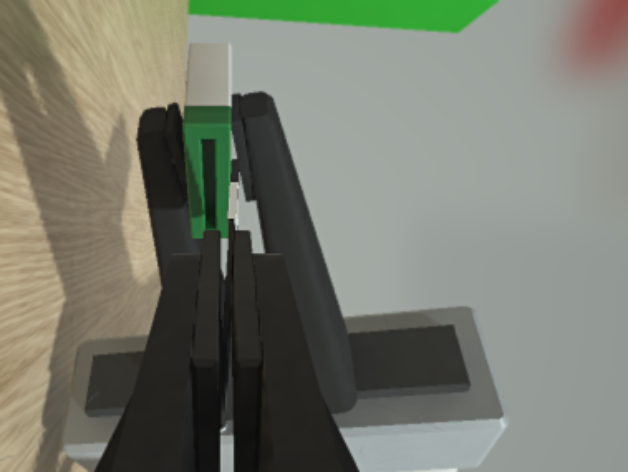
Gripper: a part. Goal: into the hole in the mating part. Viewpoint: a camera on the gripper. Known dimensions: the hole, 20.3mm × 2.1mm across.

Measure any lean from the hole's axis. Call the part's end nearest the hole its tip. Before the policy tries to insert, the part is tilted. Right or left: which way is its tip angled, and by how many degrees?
Right, 3 degrees
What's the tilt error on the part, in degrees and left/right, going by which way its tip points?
3° right
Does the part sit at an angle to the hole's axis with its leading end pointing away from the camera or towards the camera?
towards
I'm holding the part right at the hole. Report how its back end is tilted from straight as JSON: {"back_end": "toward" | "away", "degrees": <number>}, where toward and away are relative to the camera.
{"back_end": "away", "degrees": 10}
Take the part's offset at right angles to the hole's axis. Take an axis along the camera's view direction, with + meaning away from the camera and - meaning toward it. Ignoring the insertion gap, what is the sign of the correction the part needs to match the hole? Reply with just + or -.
+
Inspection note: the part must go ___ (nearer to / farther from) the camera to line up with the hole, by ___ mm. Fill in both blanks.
Farther from, 4.7 mm
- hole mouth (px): (209, 189)
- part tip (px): (235, 201)
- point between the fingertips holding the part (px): (226, 296)
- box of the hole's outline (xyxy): [200, 140, 216, 230]
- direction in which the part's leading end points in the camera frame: [0.06, -0.89, 0.45]
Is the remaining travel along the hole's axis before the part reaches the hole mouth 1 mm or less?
no
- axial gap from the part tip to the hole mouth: 7.8 mm
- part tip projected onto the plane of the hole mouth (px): (234, 167)
